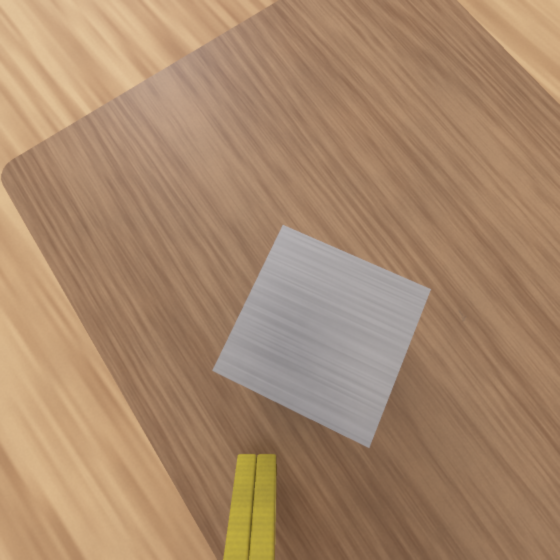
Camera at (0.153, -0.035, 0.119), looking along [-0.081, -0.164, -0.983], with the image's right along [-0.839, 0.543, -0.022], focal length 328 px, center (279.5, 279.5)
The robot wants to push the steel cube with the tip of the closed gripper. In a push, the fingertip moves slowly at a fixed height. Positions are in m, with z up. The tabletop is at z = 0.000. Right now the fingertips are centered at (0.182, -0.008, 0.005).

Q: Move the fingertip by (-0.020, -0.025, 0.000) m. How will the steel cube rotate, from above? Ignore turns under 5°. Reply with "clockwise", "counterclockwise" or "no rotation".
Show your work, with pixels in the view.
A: The push goes from (257, 461) to (268, 358).
In the view, it goes mostly up.
The center of mass is at (316, 331). Projected to the push's height, it's at (312, 332).
The push's line passes left of the center of mass.
Pushing up, left of the center of mass, turns it clockwise.
Answer: clockwise
